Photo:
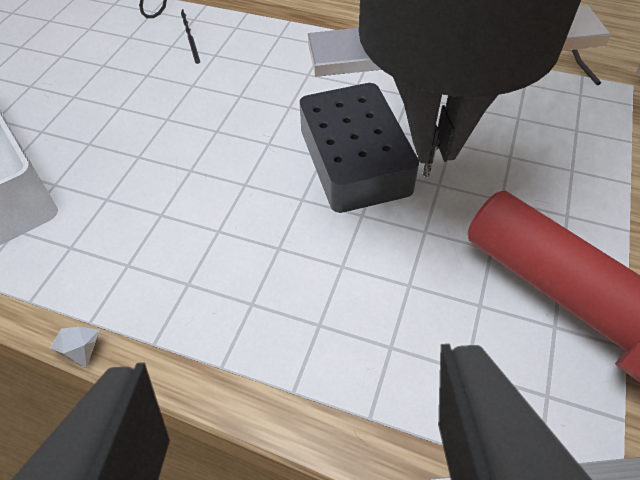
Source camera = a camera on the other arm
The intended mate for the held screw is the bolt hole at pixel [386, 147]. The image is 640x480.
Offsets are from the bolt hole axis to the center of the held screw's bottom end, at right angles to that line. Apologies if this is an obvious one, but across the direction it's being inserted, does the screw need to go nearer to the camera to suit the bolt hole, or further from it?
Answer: further
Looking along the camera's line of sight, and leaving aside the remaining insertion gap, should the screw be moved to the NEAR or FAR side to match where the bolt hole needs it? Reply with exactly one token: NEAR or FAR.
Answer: FAR
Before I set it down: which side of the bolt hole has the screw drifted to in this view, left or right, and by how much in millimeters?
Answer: Right, 23 millimeters
